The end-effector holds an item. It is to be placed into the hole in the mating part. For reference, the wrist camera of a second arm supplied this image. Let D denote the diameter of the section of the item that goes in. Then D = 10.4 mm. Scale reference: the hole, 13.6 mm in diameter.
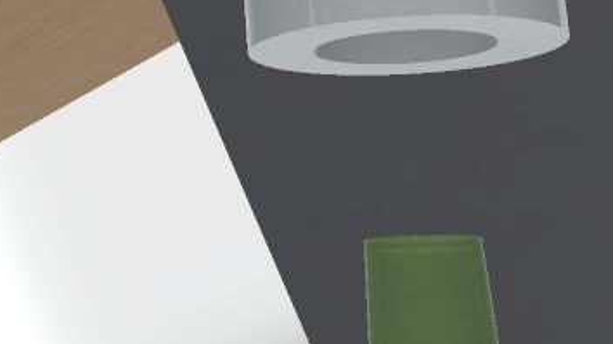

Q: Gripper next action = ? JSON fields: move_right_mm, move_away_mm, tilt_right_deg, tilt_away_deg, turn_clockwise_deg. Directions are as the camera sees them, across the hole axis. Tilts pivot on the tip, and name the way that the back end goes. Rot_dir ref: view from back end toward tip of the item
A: {"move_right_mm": 0.0, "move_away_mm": -0.1, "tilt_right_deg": 0, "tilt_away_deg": 0, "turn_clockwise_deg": 0}
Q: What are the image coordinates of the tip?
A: (422, 239)
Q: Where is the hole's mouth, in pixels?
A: (404, 47)
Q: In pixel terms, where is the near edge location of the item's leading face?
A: (421, 235)
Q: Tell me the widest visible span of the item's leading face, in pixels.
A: 117
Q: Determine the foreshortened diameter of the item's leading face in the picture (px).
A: 8
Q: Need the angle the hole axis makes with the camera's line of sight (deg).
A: 79.3
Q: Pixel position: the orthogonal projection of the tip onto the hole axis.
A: (422, 239)
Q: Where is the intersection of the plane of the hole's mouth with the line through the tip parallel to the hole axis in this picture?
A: (403, 48)
